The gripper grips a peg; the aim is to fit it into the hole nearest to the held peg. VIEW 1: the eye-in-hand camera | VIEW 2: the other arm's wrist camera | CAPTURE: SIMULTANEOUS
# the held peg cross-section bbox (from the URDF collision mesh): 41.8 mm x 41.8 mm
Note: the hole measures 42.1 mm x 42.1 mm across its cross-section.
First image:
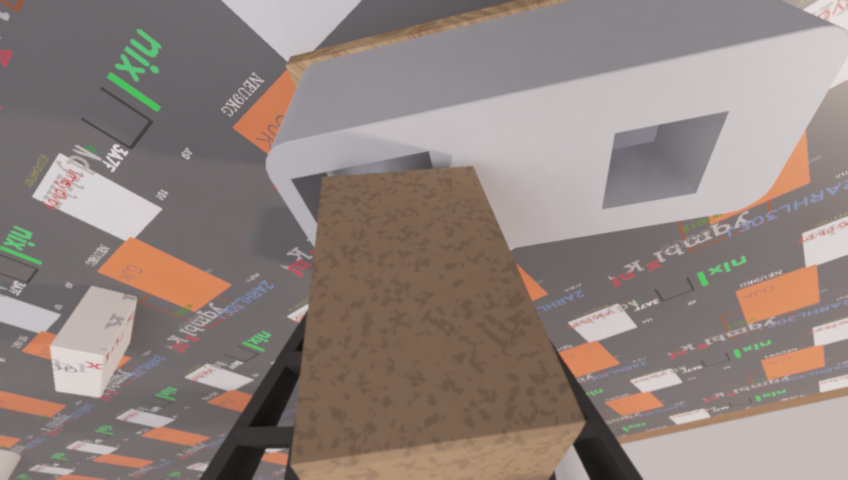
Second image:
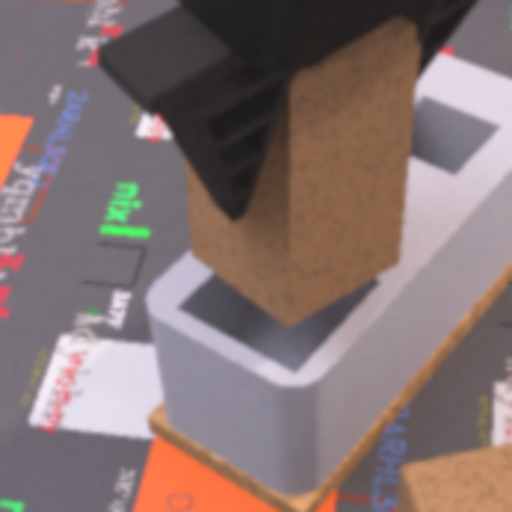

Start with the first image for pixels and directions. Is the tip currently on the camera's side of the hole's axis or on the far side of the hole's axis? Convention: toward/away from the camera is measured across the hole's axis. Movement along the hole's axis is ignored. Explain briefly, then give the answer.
The first image: tip at [402, 226], hole at [379, 216]
The second image: tip at [294, 262], hole at [279, 294]
Let g be the gap along the axis, d the offset away from the first image's camera, and s the offset to the right in the first image
s ≈ 7.4 mm
In the first image it looks 2.7 mm out along the axis: 0.69 g + 0.73 d - 0.03 s = 2.7
In the second image it looks 9.1 mm out along the axis: 0.69 g - 0.59 d + 0.42 s = 9.1
Solving: g = 6.7 mm, d = -2.3 mm
Answer: Camera's side
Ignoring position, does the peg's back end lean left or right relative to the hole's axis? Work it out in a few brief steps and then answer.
Tip at [402, 226]
50 mm back along its center line: [423, 373]
If it were straight, that would be at [401, 383]
The difference has a component of 20.8 px right
At about 4.49 px/mm, that's 20.8 / 4.49 = 4.6 mm
Its back end leans asin(4.6 / 50) = 5° that way, so its tip points left
Answer: Right
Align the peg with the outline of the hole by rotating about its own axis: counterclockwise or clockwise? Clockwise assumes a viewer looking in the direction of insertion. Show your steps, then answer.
Across its tip, its midline runs from [337, 232] to [464, 221]
Matched to the hole, that would run from [341, 242] to [463, 210]
So it's rolled about 12° clockwise
Answer: Counterclockwise
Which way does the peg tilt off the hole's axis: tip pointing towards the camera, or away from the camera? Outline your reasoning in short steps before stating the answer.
Tip at [402, 226]
50 mm back along its center line: [423, 373]
If it were straight, that would be at [401, 383]
The difference has a component of 8.6 px towards the camera
At about 1.92 px/mm, that's 8.6 / 1.92 = 4.5 mm
Its back end leans asin(4.5 / 50) = 5° that way, so its tip points away from the camera
Answer: Away
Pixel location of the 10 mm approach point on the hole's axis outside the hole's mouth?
[377, 238]
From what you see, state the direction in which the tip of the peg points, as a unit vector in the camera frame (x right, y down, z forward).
[-0.13, -0.67, 0.73]
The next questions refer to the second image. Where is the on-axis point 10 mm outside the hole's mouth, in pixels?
[278, 270]
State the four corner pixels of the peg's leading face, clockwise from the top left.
[196, 258], [300, 205], [394, 265], [288, 327]
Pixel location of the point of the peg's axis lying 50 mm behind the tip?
[296, 104]
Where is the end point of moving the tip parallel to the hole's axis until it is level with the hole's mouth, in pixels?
[295, 278]
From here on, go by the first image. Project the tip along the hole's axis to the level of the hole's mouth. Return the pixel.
[402, 212]
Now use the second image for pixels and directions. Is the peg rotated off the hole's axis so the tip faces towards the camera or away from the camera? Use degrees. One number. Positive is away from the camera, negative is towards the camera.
-7
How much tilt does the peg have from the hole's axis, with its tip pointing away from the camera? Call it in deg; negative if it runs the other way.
-7
